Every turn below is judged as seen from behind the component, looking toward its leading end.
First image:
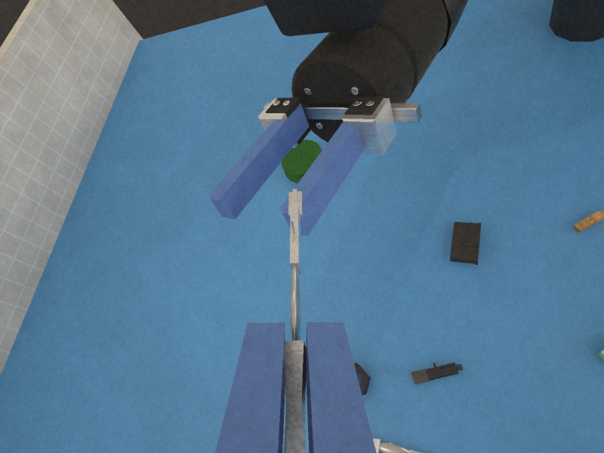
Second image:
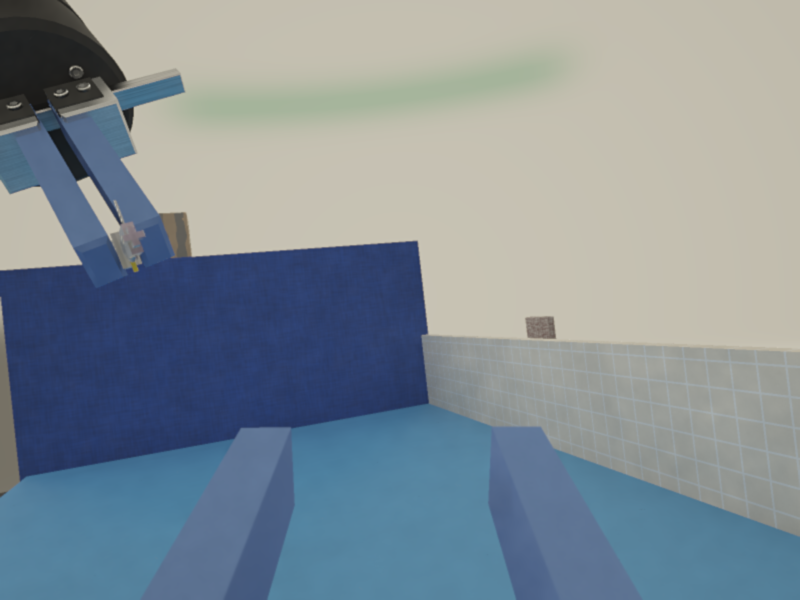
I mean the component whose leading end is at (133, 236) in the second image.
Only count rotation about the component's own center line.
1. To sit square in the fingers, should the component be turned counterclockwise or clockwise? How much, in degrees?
Clockwise, 7°
